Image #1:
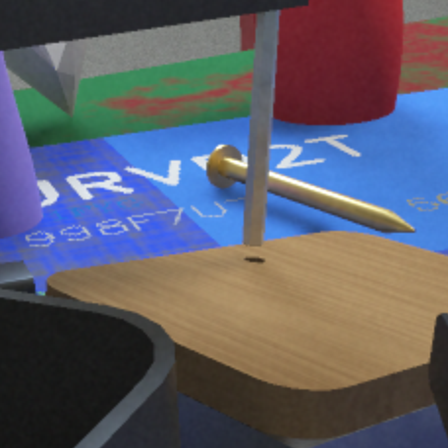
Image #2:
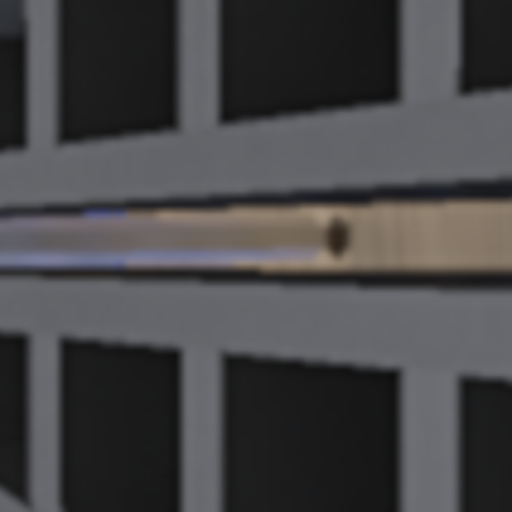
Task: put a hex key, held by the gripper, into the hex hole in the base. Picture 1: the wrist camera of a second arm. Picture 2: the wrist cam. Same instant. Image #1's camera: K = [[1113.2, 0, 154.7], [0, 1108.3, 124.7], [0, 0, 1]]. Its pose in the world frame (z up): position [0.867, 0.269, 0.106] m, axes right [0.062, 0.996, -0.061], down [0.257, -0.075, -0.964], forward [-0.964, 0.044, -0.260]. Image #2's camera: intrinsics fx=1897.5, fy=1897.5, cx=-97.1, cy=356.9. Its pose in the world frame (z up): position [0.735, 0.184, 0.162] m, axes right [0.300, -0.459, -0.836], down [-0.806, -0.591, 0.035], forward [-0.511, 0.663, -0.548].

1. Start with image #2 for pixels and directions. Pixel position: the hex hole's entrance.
(337, 237)
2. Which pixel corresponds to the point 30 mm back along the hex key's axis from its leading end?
(50, 241)
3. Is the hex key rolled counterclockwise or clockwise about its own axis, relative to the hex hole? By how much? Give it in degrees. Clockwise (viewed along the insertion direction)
Unclear from this view: probably between 9 deg clockwise and 19 deg counterclockwise. I'd look again from closer, or from another side.
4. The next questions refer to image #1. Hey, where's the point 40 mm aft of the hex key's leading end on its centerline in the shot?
(266, 44)
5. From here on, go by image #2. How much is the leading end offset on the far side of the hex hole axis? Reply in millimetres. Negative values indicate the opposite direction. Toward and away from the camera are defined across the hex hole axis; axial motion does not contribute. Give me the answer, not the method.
-0.9
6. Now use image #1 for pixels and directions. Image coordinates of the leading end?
(252, 244)
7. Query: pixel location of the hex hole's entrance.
(254, 259)
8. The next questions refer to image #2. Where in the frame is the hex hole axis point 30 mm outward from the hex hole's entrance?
(70, 242)
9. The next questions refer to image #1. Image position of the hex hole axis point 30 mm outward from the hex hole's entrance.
(268, 111)
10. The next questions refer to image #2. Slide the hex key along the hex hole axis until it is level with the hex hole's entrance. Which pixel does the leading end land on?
(342, 237)
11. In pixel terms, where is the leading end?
(314, 237)
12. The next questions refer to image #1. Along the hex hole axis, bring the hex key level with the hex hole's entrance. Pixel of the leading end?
(251, 260)
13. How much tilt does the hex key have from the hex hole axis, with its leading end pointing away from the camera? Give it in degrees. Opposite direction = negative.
2
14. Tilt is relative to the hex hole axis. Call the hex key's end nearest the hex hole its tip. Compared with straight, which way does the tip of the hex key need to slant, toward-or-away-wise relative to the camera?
Toward the camera
